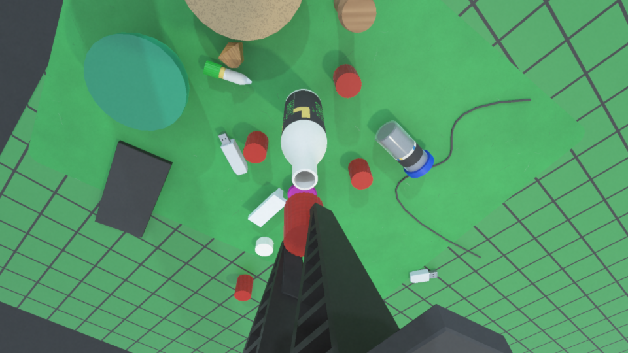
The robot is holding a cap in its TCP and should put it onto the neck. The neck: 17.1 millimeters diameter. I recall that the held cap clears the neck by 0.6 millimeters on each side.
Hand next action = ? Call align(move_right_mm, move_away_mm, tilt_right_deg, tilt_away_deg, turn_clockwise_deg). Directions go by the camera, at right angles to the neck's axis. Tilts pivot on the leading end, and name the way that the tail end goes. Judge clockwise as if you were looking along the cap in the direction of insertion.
align(1.1, 0.7, -2, 0, 0)
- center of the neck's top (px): (304, 179)
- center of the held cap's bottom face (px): (303, 207)
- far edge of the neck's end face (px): (305, 190)
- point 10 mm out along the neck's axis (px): (305, 188)
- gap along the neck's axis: 30.1 mm
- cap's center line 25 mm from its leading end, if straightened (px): (304, 238)
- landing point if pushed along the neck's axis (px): (303, 179)
